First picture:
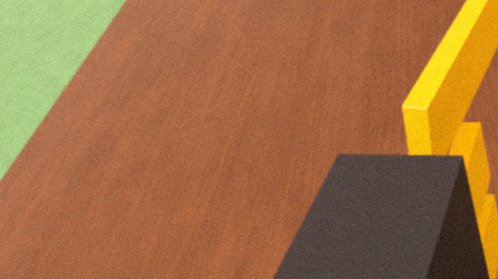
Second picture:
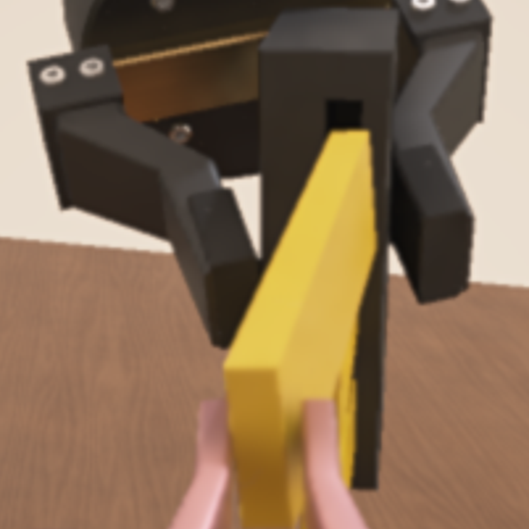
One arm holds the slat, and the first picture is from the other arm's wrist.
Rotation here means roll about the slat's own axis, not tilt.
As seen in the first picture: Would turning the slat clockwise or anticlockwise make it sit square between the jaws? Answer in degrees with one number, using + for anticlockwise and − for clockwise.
+5
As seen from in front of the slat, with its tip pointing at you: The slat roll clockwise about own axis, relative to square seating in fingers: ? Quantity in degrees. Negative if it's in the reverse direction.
+5
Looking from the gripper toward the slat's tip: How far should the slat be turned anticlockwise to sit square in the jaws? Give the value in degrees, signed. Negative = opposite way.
-5
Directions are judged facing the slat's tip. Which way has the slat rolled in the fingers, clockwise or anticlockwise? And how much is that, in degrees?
clockwise, 5°
